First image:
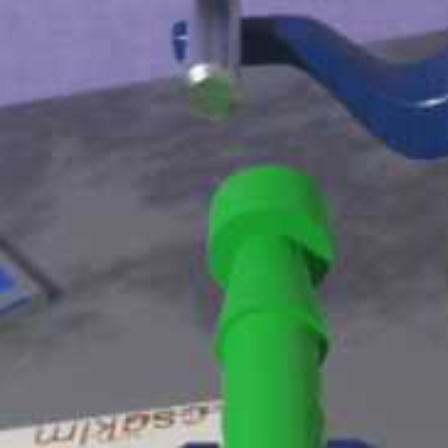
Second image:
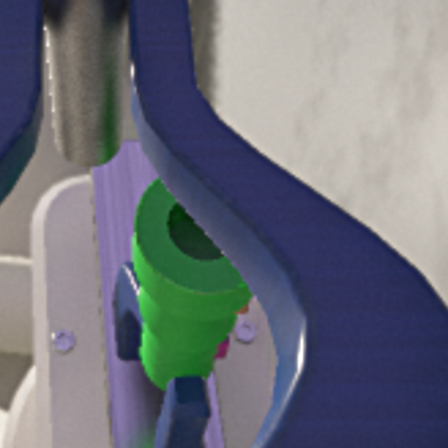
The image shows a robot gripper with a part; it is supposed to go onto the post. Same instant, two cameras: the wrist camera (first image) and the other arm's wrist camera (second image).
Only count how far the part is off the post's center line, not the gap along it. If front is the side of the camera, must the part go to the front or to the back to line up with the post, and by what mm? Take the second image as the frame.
To the back, 5 mm.
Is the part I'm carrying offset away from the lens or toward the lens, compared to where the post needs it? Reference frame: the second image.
It's offset toward the lens.
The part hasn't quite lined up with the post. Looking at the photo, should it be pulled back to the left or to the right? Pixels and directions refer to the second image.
It should be pulled back to the left.
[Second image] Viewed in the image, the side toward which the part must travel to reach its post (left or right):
Left
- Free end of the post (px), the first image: (210, 97)
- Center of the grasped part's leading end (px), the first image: (268, 215)
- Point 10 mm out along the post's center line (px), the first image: (207, 139)
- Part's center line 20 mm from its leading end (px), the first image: (270, 314)
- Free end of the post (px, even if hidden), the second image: (89, 141)
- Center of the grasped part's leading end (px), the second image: (203, 225)
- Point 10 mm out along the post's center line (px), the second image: (90, 179)
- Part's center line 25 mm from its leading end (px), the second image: (188, 299)
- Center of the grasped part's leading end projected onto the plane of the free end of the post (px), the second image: (209, 194)
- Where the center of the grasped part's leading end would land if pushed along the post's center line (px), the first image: (268, 179)
